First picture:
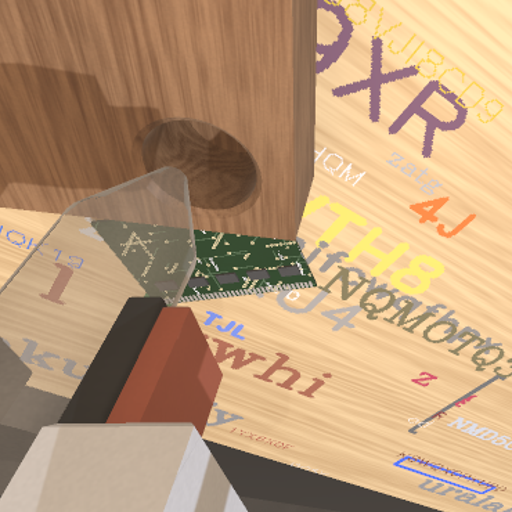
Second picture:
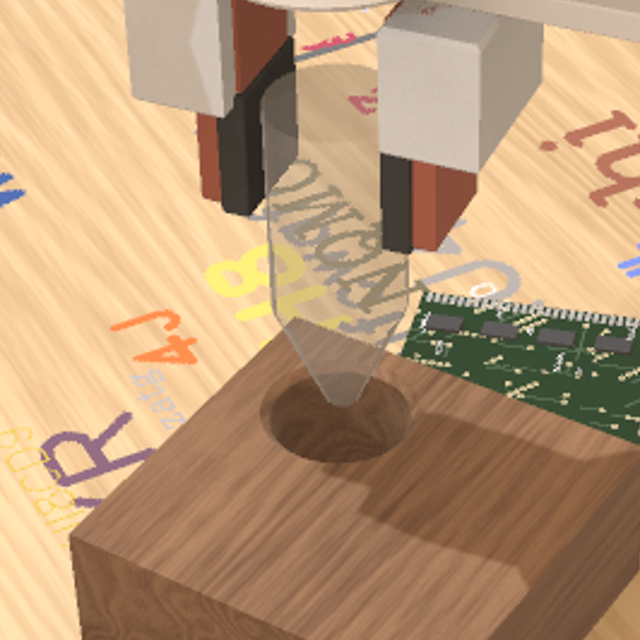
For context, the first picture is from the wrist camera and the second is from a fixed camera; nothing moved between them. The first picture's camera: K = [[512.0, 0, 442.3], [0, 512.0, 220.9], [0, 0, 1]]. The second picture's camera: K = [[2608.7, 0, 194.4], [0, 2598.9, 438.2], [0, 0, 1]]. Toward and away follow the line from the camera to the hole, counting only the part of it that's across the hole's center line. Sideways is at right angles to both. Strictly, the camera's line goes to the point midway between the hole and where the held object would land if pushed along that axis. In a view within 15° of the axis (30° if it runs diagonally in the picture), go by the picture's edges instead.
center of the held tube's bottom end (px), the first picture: (173, 177)
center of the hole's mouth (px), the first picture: (198, 172)
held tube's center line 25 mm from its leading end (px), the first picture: (132, 242)
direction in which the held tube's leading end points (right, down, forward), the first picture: [-0.02, -0.66, 0.75]
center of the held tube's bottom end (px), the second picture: (342, 395)
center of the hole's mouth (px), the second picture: (340, 410)
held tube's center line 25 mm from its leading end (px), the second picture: (339, 303)
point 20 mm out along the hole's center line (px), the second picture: (337, 339)
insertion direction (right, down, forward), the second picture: [0.06, 0.76, 0.65]
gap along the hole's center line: 8 mm
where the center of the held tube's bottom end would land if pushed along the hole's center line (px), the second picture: (343, 424)
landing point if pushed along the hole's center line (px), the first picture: (184, 160)
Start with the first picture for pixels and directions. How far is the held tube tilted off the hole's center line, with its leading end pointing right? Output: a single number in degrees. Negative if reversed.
-0.3
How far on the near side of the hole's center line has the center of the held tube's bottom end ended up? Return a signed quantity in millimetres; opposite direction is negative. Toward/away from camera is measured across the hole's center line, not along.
2
